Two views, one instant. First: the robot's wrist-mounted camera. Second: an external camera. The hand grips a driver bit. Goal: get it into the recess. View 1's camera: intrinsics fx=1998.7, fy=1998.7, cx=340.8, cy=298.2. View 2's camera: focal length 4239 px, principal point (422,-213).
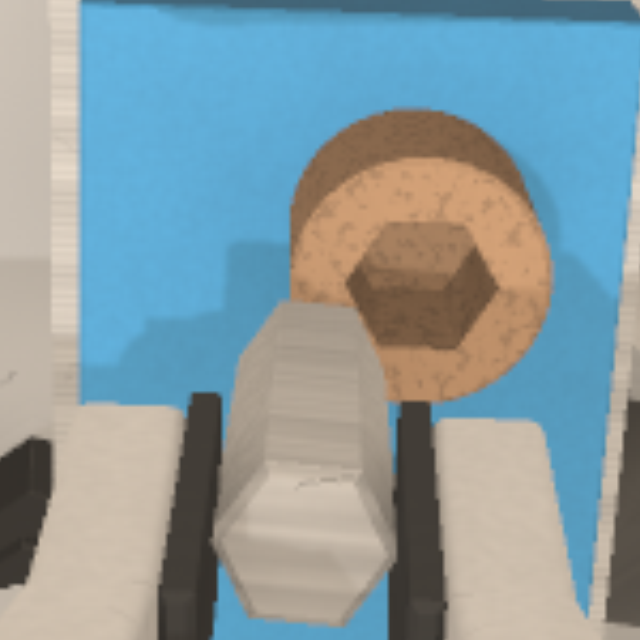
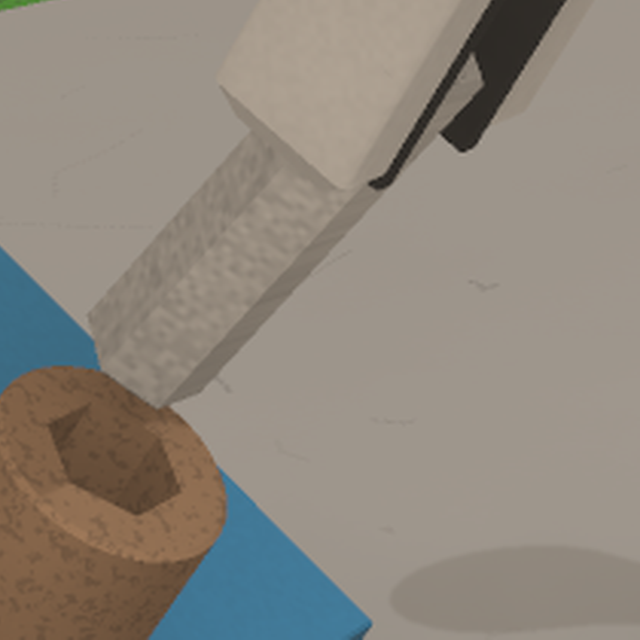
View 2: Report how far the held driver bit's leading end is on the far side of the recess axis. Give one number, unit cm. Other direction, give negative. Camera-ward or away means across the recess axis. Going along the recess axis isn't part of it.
+0.8

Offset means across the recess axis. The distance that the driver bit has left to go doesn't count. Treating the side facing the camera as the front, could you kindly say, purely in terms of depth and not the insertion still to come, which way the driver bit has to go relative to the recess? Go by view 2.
Toward the front

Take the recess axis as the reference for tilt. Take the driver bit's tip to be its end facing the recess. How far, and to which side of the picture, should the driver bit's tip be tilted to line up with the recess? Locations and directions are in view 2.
7° to the right

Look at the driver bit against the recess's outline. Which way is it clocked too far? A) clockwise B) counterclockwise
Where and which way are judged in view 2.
A
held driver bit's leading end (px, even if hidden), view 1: (312,362)
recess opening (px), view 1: (421,286)
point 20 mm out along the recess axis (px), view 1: (445,411)
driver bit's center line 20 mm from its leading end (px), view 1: (308,459)
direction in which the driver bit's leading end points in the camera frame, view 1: [0.00, -0.23, 0.97]
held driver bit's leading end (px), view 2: (139,359)
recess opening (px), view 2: (114,458)
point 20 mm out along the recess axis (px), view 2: (255,246)
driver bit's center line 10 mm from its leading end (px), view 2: (221,267)
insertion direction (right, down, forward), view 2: [-0.48, 0.75, 0.46]
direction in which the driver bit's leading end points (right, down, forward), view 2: [-0.58, 0.67, 0.47]
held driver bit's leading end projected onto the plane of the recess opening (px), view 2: (126,377)
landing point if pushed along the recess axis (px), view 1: (311,351)

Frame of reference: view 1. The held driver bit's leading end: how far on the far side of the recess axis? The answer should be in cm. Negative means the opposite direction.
+0.4

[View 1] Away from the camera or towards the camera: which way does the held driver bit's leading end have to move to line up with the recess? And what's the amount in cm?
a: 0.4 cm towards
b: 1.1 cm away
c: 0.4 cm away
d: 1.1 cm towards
a
